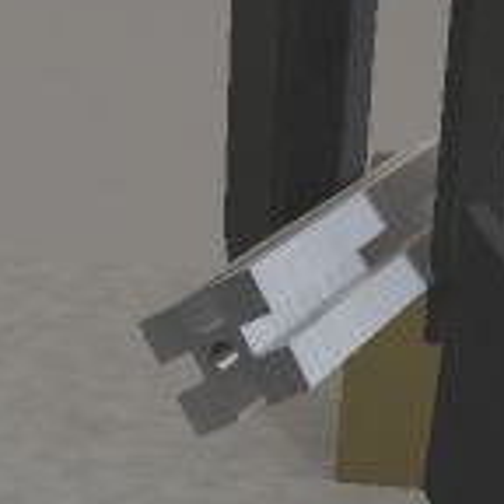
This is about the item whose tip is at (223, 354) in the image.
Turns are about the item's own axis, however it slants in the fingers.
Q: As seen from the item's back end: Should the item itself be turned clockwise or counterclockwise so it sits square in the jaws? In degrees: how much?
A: counterclockwise, 31.2°
